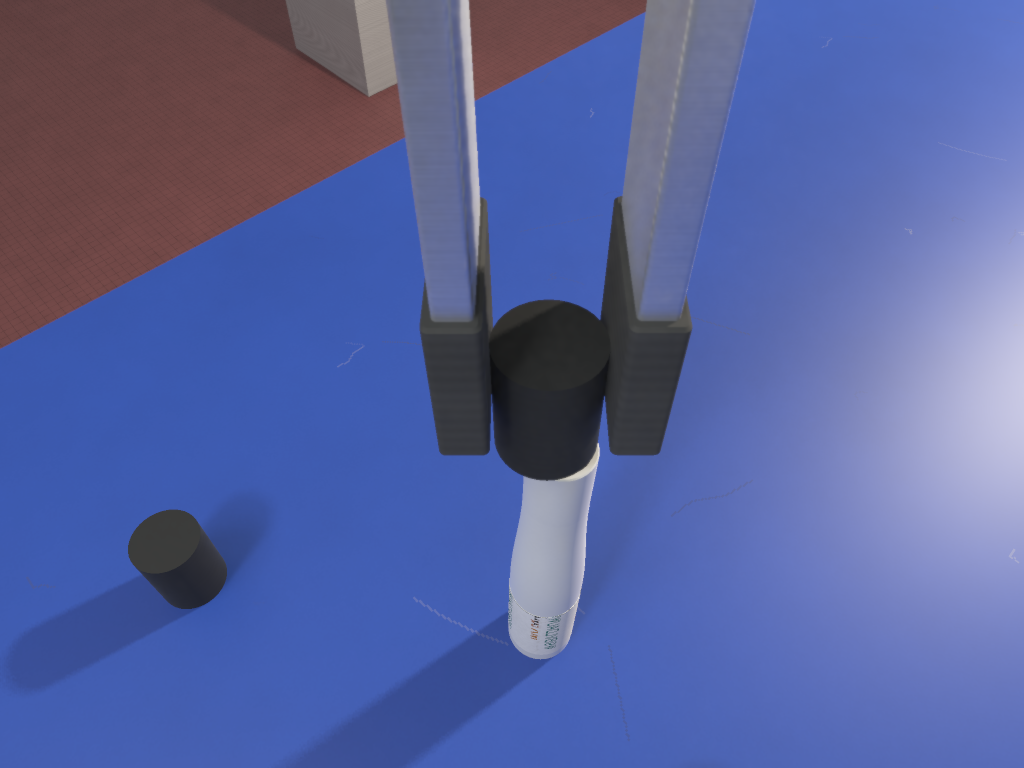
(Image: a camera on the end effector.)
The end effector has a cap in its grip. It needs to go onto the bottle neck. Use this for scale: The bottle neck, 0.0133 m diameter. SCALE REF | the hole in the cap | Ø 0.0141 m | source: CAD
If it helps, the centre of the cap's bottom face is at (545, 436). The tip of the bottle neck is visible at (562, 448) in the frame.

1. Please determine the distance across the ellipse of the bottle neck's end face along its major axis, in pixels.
75 px
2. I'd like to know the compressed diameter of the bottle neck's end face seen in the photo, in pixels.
62 px
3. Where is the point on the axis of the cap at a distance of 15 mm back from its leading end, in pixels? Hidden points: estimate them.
(548, 383)
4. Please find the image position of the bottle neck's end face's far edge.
(565, 418)
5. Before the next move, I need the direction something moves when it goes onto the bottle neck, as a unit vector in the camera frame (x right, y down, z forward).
[-0.01, 0.61, 0.79]
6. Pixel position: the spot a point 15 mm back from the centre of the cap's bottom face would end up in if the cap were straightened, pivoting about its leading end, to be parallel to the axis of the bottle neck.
(550, 384)
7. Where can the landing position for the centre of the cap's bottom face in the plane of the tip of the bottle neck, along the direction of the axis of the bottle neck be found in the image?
(544, 449)
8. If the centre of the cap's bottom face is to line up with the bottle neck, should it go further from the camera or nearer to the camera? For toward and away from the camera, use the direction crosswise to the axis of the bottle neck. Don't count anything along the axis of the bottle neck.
further
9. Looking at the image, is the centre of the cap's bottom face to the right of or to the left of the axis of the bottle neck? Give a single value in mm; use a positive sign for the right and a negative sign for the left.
-3.1
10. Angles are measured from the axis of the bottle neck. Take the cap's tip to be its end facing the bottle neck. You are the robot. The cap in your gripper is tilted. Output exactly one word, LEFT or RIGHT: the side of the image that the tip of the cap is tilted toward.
RIGHT
